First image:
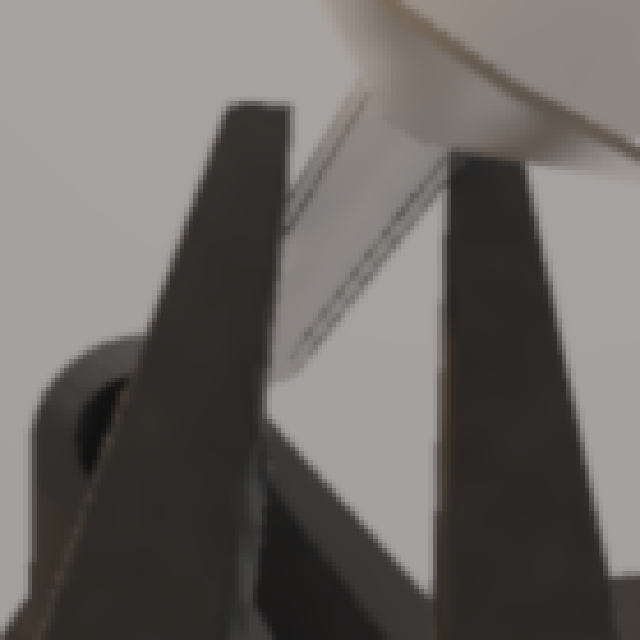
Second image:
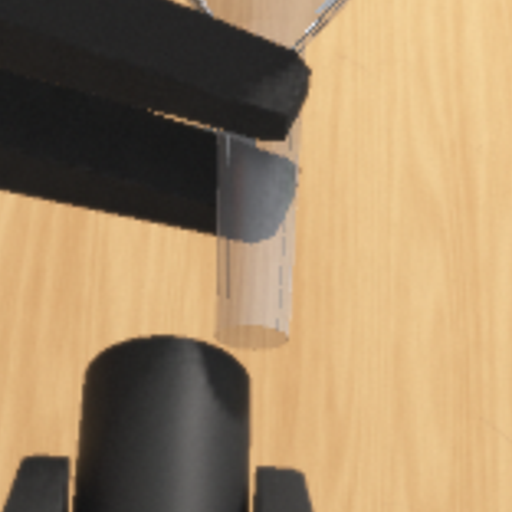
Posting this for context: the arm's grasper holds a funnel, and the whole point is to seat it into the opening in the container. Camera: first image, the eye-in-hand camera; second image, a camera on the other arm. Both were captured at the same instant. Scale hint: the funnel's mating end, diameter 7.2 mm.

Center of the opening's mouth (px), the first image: (151, 437)
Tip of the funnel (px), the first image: (262, 338)
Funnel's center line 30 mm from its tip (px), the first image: (461, 46)
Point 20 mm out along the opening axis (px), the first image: (165, 235)
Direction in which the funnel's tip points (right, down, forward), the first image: [-0.39, 0.64, 0.66]
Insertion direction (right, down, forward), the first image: [-0.12, 0.69, 0.71]
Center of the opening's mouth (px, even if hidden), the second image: (167, 385)
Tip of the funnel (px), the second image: (251, 337)
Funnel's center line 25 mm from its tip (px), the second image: (262, 54)
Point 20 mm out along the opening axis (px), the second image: (178, 192)
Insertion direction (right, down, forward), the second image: [-0.02, 0.75, -0.67]
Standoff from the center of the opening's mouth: 1.0 mm
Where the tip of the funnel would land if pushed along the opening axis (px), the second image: (251, 347)
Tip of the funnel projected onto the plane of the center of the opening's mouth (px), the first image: (261, 347)
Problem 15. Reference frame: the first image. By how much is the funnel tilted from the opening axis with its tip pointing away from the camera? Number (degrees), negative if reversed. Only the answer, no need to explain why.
0.3
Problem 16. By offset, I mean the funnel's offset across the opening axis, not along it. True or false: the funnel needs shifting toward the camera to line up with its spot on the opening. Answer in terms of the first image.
True
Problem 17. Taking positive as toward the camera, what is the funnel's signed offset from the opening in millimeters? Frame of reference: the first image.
-6.3 mm
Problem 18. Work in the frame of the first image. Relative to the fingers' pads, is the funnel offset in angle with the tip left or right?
Left
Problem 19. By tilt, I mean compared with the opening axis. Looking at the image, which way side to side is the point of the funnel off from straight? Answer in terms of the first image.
Left
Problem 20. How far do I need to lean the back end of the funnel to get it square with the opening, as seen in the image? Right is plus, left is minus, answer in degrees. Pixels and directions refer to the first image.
-16.2°
